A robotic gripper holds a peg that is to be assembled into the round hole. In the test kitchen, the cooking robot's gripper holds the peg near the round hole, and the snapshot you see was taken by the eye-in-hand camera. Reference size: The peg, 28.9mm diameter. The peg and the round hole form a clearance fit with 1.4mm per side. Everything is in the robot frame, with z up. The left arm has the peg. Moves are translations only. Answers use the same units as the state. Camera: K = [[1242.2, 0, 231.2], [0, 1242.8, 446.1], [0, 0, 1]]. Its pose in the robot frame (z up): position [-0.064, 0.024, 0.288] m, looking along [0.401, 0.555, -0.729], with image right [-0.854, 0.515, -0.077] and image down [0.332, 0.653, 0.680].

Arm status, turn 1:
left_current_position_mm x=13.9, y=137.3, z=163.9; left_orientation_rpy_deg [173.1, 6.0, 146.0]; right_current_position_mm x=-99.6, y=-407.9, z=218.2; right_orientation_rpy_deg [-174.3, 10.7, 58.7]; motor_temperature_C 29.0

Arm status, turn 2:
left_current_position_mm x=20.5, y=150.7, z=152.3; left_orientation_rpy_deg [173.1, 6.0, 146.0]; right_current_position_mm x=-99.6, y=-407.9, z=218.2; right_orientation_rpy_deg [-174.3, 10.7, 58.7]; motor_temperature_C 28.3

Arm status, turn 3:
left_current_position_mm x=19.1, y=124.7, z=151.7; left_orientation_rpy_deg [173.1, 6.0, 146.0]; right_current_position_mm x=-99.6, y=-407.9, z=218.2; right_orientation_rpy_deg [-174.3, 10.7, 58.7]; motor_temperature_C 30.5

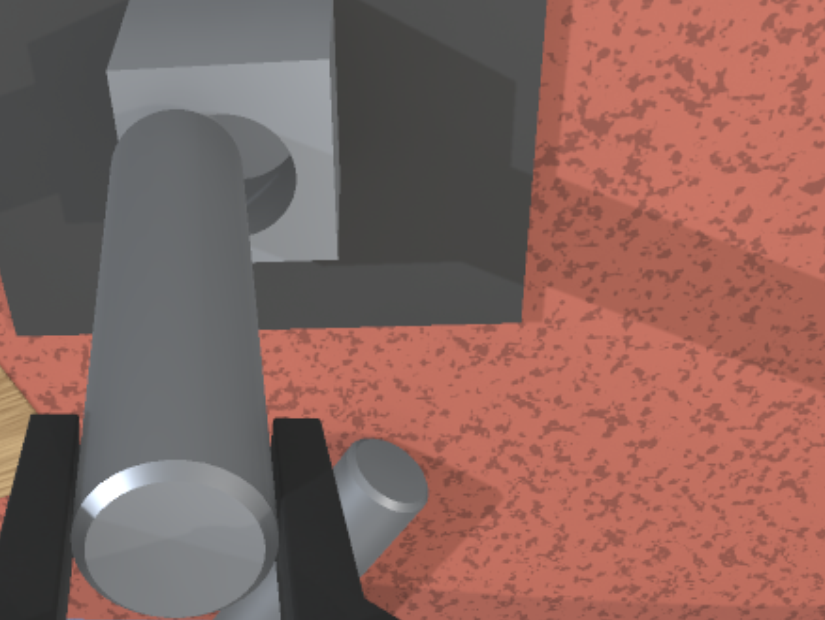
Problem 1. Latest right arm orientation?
[-174.3, 10.7, 58.7]
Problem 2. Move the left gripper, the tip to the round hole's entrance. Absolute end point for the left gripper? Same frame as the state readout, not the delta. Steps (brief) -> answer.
Now at x=19.1, y=124.7, z=151.7
Move by x=-6.5, y=9.5, z=-4.9
x: 19.1 - 6.5 = 12.6
y: 124.7 + 9.5 = 134.2
z: 151.7 - 4.9 = 146.8
Answer: x=12.6, y=134.2, z=146.8
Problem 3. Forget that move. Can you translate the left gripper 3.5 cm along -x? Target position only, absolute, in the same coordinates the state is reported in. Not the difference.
x=-15.9, y=124.7, z=151.7
